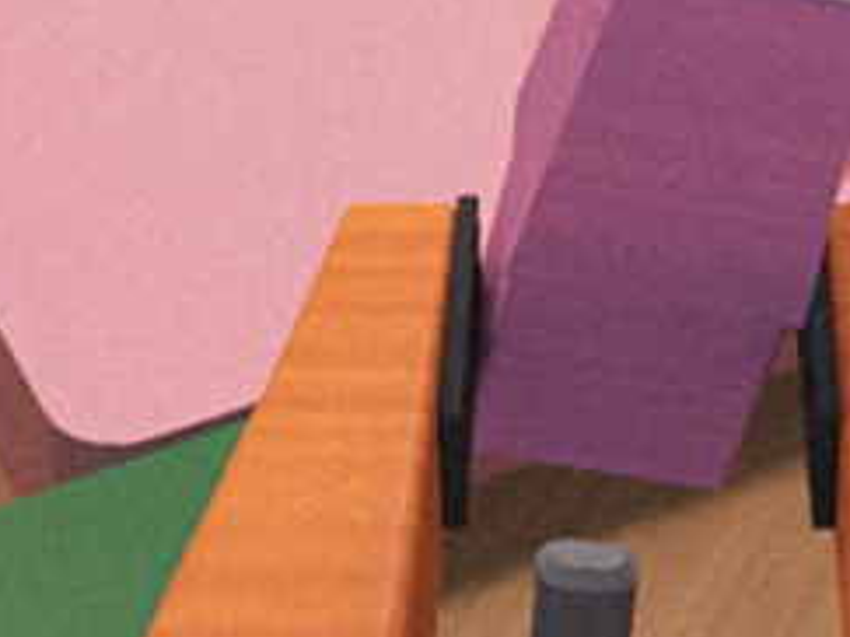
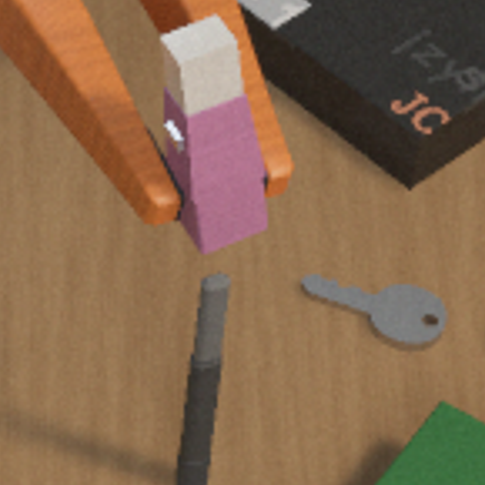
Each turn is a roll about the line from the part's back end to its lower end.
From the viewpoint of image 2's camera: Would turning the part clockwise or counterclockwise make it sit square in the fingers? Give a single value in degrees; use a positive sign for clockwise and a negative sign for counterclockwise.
-1

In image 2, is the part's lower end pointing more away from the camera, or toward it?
away
